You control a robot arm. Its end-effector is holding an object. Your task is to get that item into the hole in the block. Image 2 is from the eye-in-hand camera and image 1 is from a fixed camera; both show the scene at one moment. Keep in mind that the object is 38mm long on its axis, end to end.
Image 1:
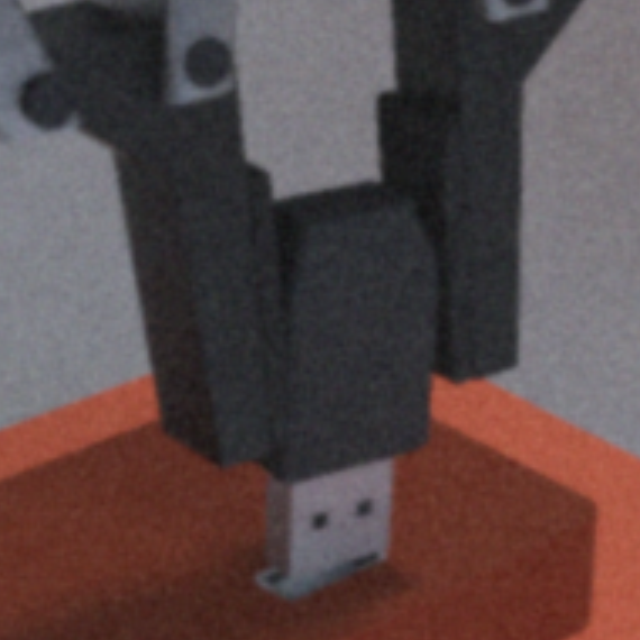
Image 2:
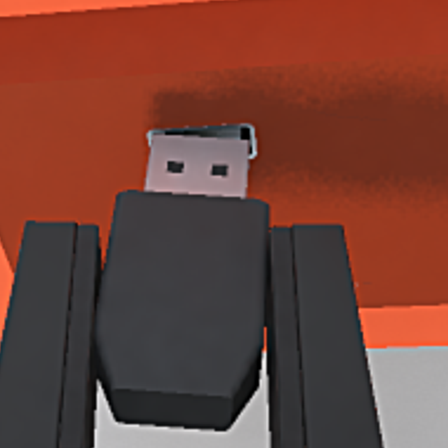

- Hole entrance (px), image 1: (321, 567)
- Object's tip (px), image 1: (326, 555)
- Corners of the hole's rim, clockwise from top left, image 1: (258, 579), (351, 537), (383, 555), (290, 598)
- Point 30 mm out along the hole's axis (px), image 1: (323, 296)
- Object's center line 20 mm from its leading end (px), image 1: (334, 374)
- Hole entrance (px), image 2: (202, 144)
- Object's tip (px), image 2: (200, 149)
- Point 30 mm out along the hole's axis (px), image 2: (192, 338)
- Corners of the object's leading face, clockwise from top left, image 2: (152, 132), (250, 138), (248, 165), (152, 158)
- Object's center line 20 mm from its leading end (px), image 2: (186, 274)
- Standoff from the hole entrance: 2 mm
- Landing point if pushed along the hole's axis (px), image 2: (201, 139)
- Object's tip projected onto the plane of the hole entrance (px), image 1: (326, 570)
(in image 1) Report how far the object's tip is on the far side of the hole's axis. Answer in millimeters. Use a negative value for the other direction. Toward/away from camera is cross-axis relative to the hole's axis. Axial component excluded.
-1
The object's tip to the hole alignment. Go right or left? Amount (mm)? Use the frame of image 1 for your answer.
1 mm left
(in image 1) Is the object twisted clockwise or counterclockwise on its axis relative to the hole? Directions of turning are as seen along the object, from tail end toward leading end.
Clockwise
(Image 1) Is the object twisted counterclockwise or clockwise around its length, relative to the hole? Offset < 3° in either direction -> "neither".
Clockwise
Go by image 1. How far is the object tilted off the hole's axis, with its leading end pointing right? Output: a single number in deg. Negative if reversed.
-1.7
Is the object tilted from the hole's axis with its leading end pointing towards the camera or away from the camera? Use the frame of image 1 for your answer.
Towards
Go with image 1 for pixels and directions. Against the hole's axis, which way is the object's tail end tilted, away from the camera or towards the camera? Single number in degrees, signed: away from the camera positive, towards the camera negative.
1.9
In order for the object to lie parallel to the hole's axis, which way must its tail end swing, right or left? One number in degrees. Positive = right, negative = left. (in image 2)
2.4
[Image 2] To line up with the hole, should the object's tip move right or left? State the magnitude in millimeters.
0 mm
